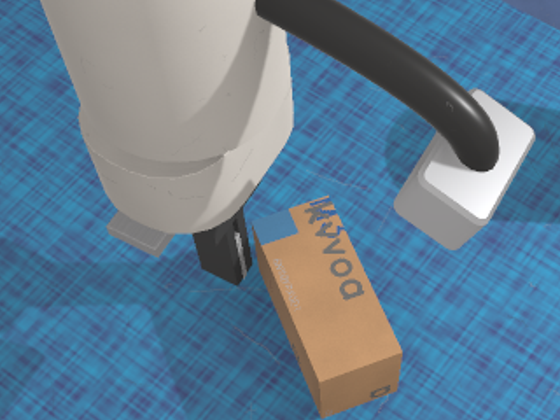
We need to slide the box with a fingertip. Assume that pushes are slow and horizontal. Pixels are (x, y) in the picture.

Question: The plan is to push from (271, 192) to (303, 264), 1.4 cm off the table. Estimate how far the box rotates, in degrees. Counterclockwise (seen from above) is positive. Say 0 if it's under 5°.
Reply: 0
